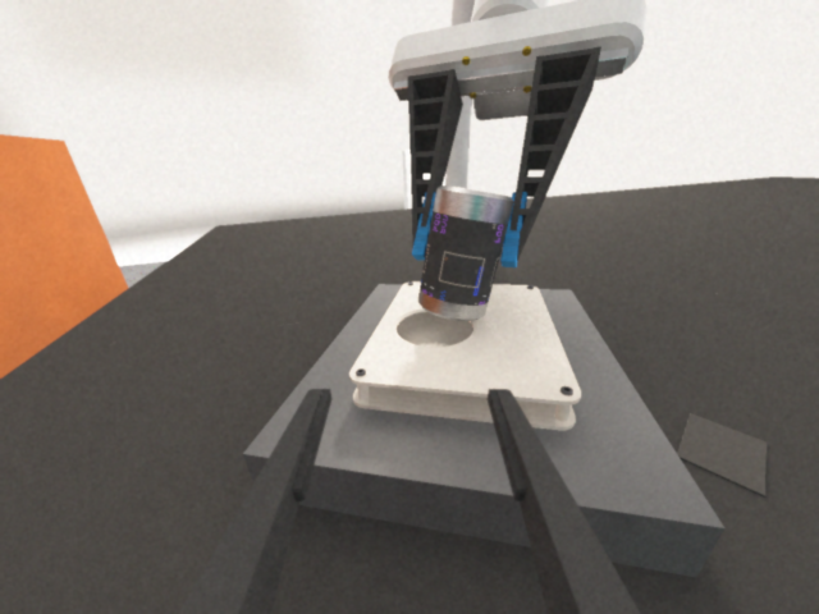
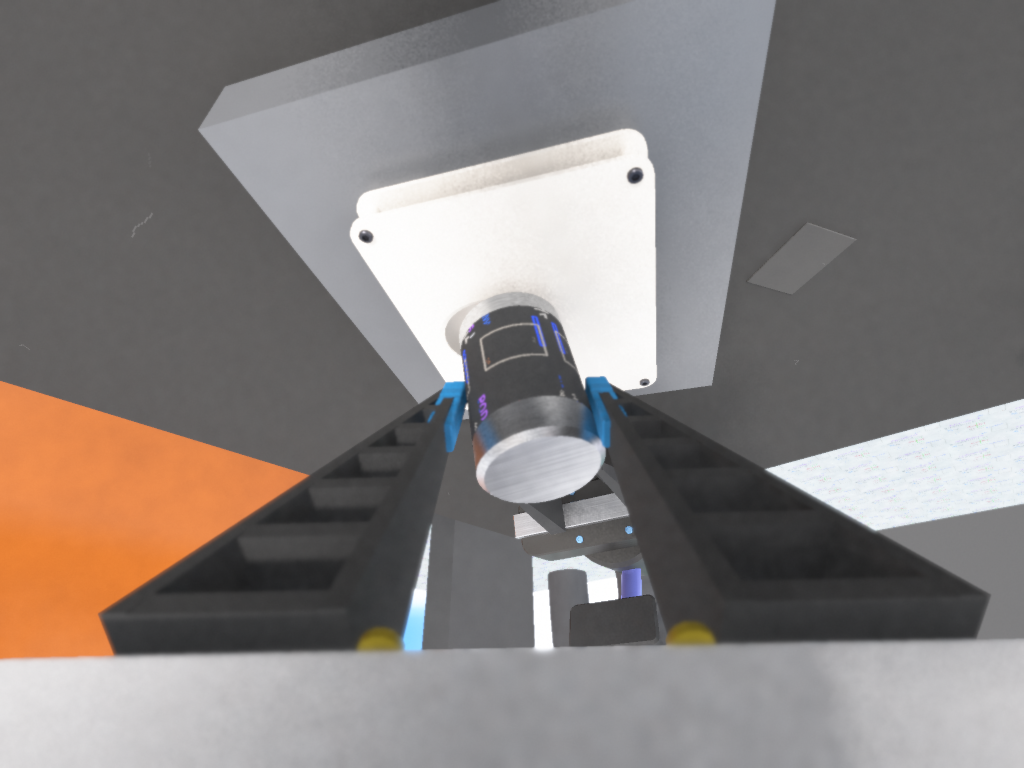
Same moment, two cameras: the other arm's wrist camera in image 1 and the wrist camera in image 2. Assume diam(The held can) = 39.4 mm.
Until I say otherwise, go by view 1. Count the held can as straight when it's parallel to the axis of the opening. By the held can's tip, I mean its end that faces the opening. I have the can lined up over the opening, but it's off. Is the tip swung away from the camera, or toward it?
Toward the camera.

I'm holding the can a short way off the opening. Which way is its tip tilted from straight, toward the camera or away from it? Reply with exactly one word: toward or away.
toward

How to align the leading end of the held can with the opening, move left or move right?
left

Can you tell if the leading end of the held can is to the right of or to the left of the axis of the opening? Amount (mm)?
9 mm right

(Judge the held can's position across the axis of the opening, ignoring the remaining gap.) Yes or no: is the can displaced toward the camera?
No

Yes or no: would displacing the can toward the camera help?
Yes
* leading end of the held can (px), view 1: [450, 308]
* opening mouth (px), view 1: [434, 325]
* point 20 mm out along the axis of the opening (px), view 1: [434, 292]
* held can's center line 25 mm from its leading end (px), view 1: [459, 266]
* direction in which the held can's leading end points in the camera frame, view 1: [-0.16, 0.93, 0.34]
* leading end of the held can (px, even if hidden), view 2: [509, 330]
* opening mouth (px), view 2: [496, 338]
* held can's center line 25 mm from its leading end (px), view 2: [520, 376]
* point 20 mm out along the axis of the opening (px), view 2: [496, 378]
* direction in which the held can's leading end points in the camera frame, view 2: [-0.16, -0.73, 0.67]
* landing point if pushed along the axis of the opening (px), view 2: [509, 319]
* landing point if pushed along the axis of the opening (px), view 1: [450, 317]
